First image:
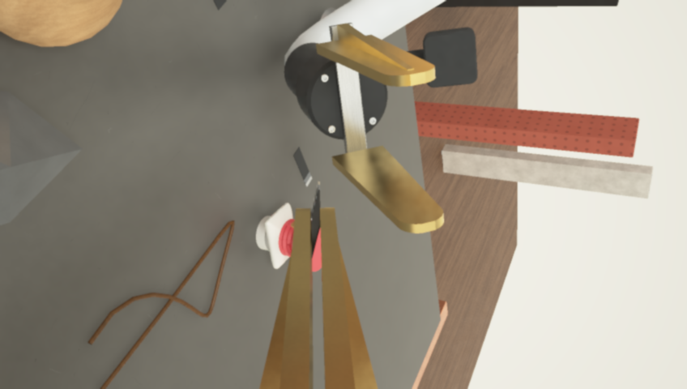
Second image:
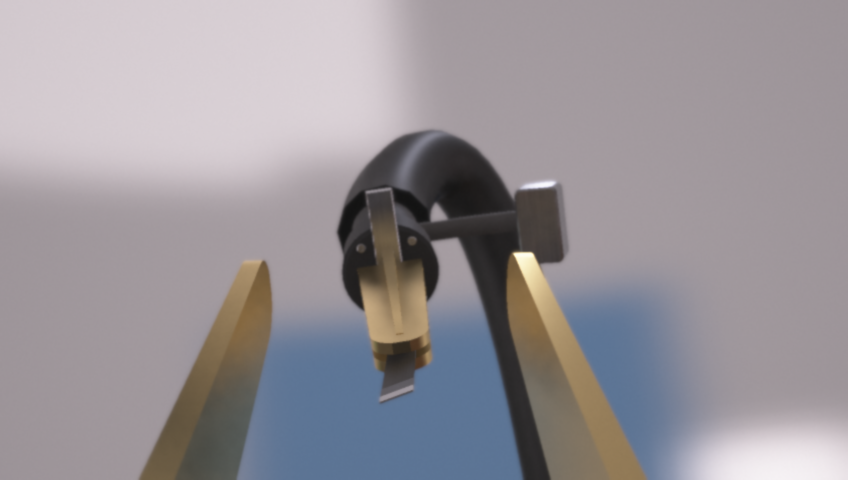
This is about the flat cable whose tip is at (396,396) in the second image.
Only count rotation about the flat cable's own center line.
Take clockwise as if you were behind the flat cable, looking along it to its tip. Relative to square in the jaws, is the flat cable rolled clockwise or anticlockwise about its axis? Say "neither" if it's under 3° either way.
Clockwise
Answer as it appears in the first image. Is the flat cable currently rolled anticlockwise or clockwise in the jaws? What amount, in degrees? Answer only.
Clockwise, 14.5°
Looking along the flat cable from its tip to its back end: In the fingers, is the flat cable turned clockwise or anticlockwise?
Anticlockwise
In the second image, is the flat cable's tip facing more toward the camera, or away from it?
Toward
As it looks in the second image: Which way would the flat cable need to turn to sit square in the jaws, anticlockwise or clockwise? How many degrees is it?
Clockwise, 14.5°
